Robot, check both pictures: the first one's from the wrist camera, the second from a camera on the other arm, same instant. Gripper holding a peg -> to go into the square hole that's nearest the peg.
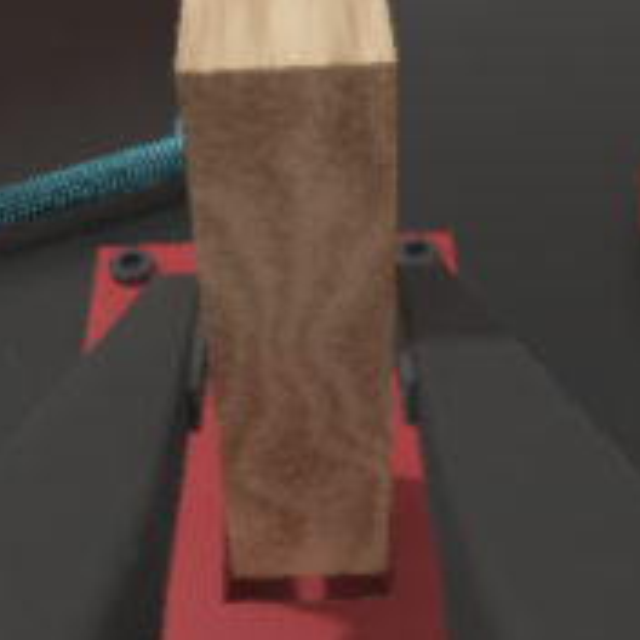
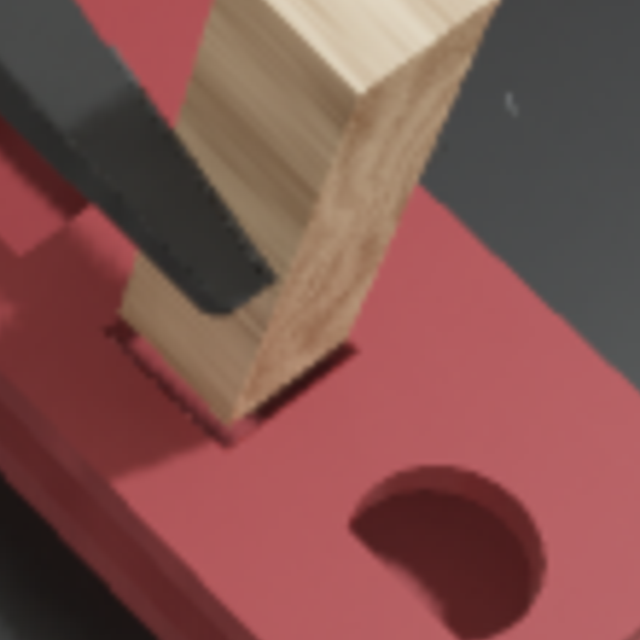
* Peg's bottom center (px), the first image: (309, 515)
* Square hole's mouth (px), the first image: (308, 531)
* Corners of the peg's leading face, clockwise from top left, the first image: (236, 462), (379, 457), (387, 571), (232, 576)
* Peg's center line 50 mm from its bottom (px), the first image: (293, 168)
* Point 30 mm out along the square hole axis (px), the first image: (300, 361)
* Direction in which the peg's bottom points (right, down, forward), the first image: [0.09, 0.78, 0.61]
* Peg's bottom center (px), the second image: (233, 324)
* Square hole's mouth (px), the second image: (230, 339)
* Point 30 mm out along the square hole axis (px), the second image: (271, 189)
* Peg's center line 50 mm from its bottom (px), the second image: (326, 74)
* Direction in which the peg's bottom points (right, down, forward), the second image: [-0.06, 0.40, 0.92]
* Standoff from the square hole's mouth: 3.3 mm
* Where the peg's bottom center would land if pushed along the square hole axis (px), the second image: (229, 340)
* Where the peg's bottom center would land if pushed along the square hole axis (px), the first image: (309, 531)

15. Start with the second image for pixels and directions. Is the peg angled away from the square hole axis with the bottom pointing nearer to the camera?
No

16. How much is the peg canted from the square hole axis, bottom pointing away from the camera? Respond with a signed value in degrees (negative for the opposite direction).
+1.7

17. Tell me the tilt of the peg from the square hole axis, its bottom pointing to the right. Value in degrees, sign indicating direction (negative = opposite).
-2.6

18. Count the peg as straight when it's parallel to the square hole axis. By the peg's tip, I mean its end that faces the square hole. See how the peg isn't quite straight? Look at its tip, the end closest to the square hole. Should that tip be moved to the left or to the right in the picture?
Right

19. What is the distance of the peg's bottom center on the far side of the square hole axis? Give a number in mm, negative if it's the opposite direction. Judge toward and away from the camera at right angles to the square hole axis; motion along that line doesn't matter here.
-0.2

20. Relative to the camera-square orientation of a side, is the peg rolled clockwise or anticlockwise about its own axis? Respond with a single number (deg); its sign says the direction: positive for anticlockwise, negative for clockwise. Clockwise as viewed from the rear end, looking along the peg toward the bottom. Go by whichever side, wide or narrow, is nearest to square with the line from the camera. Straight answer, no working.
-29.7

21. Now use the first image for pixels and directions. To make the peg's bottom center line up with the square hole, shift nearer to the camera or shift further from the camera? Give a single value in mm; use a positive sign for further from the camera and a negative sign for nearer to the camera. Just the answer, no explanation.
0.0
